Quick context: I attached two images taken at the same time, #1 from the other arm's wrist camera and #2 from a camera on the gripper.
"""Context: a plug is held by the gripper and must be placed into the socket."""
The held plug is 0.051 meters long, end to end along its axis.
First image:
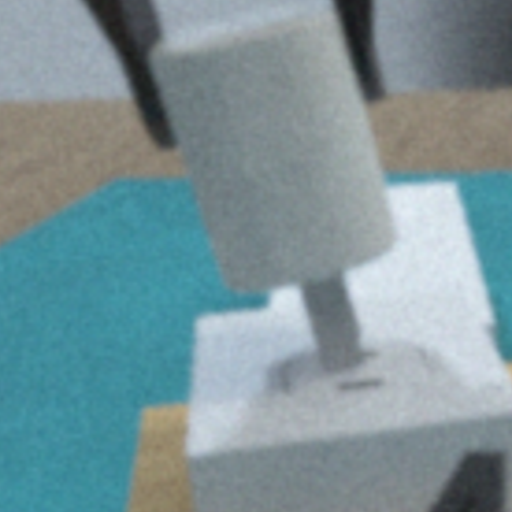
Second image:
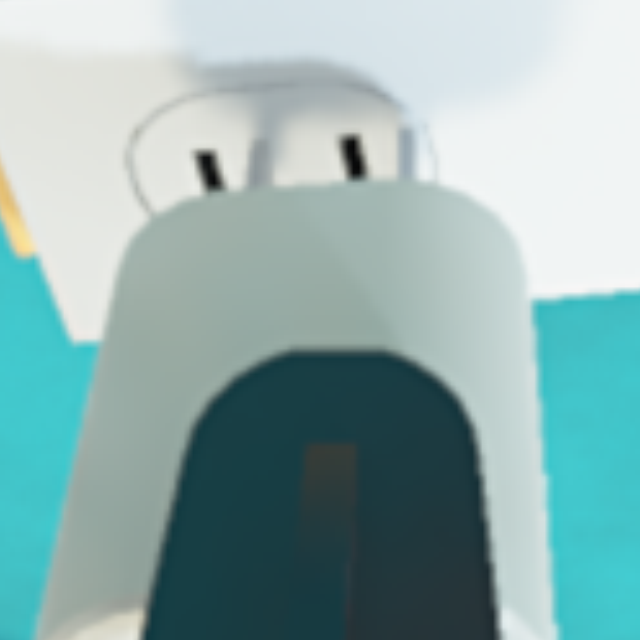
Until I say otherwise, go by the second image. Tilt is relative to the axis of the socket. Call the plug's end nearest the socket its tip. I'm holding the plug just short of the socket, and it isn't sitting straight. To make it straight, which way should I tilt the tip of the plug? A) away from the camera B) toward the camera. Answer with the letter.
B
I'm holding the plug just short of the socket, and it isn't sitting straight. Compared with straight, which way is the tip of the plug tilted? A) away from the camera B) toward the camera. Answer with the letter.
A
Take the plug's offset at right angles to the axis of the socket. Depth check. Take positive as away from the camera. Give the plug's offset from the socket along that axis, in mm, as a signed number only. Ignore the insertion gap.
-2.4
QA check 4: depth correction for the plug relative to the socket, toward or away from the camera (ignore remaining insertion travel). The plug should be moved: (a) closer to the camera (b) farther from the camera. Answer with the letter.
b
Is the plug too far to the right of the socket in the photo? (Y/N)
Y
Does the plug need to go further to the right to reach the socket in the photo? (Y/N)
N
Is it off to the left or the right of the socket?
right
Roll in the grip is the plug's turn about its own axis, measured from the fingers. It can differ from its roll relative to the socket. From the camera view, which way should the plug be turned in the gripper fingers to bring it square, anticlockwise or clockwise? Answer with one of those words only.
clockwise
